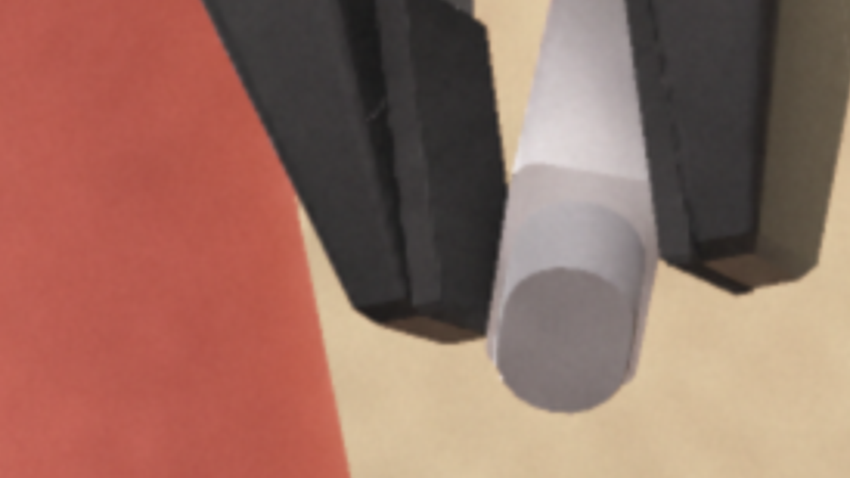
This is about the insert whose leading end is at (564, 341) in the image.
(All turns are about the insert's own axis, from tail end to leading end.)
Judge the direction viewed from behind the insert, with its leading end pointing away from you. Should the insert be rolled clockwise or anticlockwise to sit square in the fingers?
Clockwise

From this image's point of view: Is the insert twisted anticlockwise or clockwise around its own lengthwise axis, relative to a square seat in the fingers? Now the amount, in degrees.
Clockwise, 26.2°

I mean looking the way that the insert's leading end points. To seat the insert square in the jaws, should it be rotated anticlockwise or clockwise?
Clockwise

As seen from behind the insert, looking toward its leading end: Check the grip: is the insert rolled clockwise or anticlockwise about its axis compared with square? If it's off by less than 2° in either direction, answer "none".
Anticlockwise
